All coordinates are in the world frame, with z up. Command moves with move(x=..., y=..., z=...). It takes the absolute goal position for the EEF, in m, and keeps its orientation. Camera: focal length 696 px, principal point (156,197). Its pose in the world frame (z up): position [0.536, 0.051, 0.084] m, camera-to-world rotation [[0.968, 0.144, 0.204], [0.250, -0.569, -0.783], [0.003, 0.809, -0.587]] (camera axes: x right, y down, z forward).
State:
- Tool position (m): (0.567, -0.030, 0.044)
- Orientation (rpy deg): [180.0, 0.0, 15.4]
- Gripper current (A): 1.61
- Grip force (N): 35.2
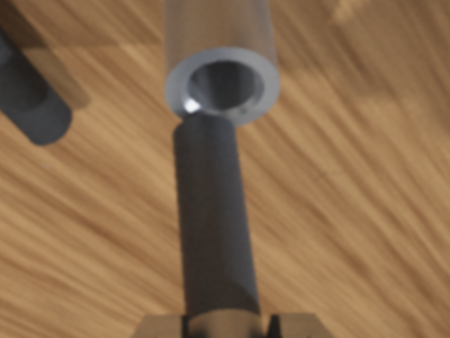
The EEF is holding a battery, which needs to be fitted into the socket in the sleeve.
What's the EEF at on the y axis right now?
-0.030
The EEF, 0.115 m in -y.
move(x=0.567, y=-0.145, z=0.044)
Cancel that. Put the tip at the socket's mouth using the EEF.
move(x=0.567, y=-0.020, z=0.044)
